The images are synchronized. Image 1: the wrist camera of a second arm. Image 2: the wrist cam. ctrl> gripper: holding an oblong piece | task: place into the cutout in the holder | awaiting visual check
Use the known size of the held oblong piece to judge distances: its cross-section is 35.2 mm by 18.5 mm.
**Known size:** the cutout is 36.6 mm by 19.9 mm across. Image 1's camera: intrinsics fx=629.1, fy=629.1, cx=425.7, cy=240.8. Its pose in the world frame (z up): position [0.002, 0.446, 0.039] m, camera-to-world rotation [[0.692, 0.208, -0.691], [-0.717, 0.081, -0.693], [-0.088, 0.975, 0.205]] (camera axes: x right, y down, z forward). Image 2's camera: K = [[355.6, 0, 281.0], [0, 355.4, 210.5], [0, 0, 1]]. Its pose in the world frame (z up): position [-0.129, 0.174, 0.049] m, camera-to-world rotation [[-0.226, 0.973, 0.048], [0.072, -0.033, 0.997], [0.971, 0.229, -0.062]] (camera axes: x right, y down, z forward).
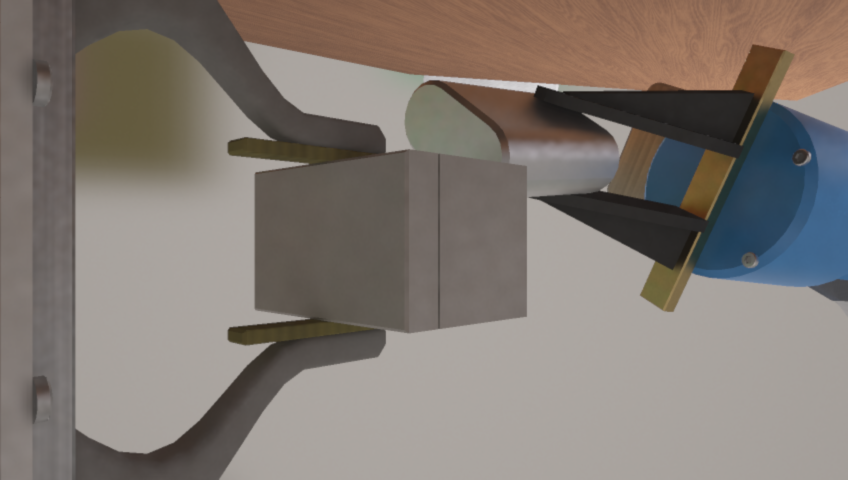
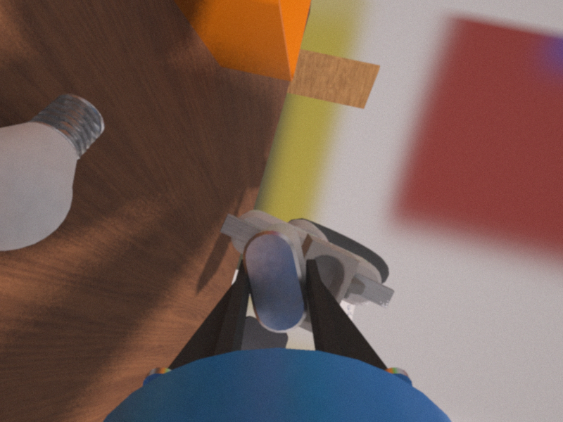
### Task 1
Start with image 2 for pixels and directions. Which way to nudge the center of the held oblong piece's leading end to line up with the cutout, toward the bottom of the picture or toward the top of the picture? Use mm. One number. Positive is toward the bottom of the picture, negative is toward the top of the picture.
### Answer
17.7
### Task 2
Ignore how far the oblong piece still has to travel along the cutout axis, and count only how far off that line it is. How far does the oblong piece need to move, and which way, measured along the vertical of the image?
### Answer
17.7 mm toward the bottom
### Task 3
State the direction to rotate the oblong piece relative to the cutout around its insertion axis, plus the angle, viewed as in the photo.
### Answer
clockwise, 37°
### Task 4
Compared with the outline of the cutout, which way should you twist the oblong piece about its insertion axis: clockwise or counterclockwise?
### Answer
Twist it clockwise.
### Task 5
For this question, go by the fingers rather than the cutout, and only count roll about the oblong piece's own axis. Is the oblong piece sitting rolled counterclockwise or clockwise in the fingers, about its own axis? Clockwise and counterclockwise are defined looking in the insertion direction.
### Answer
Counterclockwise
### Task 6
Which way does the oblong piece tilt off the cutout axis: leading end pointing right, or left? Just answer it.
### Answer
Right
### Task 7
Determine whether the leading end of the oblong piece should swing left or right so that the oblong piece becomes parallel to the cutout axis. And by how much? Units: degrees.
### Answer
5 degrees left
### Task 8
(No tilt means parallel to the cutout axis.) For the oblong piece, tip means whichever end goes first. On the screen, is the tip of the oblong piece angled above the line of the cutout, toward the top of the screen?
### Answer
No
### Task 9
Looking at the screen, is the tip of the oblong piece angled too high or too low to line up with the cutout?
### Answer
Too low
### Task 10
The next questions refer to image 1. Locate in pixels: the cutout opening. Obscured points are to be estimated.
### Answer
(440, 241)
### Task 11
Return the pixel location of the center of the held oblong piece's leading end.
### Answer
(449, 138)
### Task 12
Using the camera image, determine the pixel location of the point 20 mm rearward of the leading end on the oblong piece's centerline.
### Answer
(504, 140)
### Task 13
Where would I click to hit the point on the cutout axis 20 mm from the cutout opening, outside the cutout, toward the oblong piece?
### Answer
(501, 241)
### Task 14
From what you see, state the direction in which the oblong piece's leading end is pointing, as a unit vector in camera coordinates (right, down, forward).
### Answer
[-0.71, 0.09, -0.70]
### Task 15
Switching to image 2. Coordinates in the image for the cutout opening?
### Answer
(318, 289)
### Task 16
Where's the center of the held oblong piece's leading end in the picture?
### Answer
(284, 259)
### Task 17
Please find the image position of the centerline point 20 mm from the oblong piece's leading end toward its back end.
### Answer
(281, 266)
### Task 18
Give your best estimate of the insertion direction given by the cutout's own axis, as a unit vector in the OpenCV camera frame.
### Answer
[-0.01, -0.05, 1.00]
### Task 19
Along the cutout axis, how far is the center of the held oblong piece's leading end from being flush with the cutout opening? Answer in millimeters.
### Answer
12.1 mm
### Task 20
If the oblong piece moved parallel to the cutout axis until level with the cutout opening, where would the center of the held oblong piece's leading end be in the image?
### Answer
(283, 255)
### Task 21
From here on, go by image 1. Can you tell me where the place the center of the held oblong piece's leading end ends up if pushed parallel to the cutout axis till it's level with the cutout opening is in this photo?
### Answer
(411, 131)
